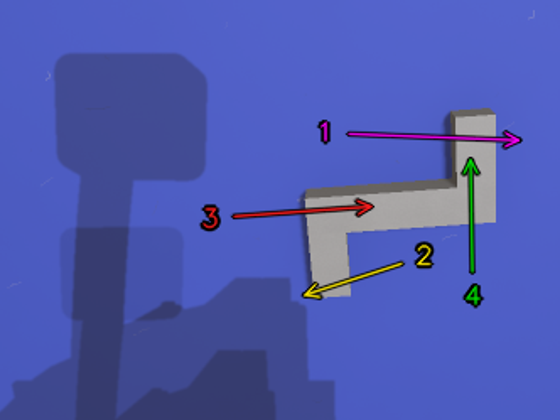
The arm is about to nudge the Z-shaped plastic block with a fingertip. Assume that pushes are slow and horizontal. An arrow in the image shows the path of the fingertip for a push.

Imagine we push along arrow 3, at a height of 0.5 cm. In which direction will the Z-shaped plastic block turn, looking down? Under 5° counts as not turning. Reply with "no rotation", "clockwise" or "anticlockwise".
no rotation
